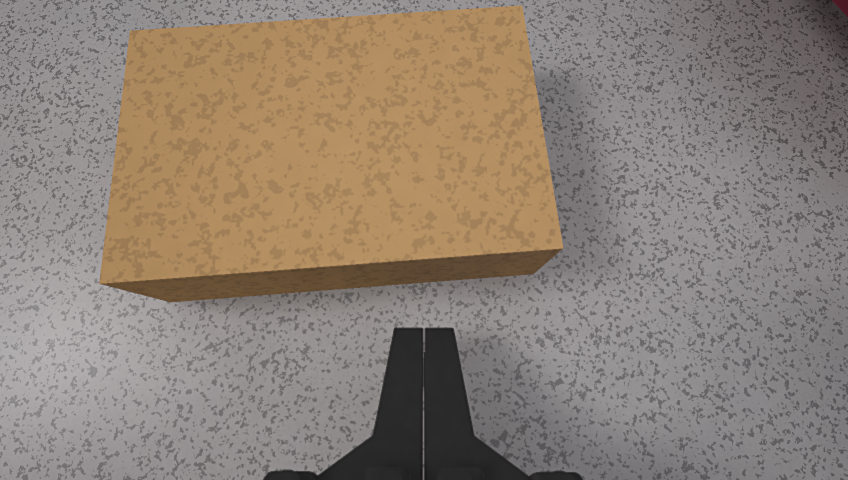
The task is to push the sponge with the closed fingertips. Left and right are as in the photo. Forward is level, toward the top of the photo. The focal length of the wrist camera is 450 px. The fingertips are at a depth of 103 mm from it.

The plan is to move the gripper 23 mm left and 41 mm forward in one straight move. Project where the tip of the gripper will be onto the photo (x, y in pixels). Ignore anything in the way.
(333, 182)

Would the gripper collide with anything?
Yes.
